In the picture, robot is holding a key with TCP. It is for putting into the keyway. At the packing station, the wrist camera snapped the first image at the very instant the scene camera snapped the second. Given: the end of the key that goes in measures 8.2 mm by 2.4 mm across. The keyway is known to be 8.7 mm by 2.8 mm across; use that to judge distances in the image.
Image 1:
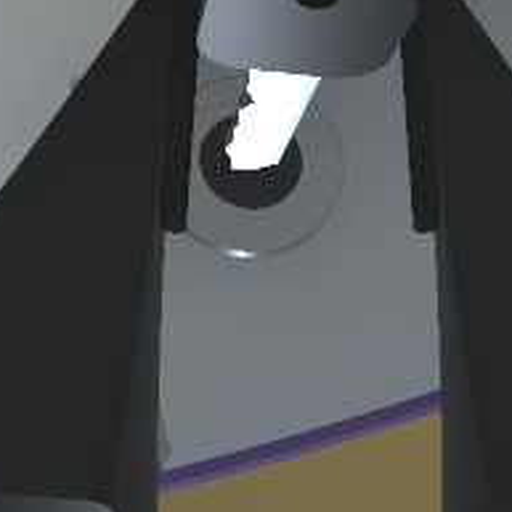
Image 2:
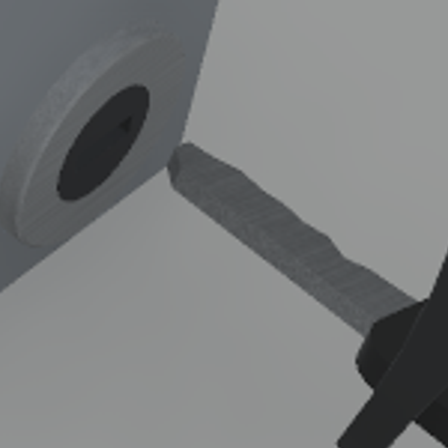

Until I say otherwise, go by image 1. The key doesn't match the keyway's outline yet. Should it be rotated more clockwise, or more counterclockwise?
It should be rotated more counterclockwise.
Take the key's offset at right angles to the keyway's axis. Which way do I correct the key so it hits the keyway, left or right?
right
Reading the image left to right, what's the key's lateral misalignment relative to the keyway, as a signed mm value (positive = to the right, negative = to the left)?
-1.1 mm
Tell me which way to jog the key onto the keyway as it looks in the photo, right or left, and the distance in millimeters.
Right, 1.1 millimeters
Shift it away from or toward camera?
Away
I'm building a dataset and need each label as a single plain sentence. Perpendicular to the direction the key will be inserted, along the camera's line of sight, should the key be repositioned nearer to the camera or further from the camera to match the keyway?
It should be repositioned further from the camera.
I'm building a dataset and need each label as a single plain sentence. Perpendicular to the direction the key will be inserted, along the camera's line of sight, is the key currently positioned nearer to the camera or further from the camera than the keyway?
It is positioned nearer to the camera.
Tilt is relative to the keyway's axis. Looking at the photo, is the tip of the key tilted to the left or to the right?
To the left.
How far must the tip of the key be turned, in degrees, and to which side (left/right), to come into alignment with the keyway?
2 degrees, right
